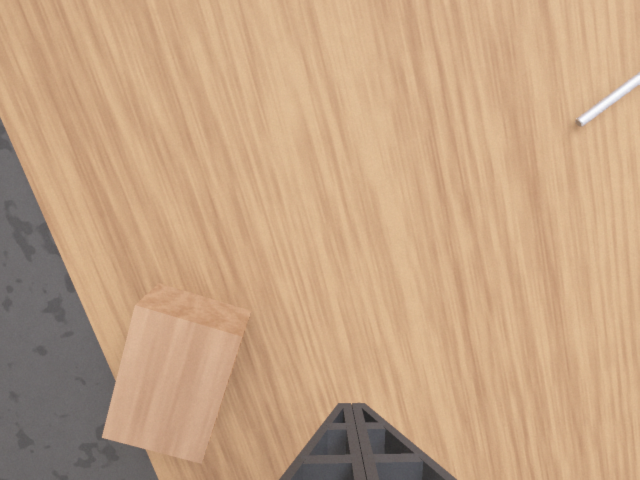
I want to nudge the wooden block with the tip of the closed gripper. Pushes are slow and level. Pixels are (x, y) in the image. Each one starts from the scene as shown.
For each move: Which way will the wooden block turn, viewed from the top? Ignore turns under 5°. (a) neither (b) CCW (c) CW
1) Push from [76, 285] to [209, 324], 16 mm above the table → c
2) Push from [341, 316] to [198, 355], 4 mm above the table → b
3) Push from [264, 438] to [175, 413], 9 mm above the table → c
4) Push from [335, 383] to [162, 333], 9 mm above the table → b
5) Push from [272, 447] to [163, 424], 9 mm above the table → c
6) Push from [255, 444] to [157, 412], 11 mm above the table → c
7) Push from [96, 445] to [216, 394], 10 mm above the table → b
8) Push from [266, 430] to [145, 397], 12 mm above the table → c
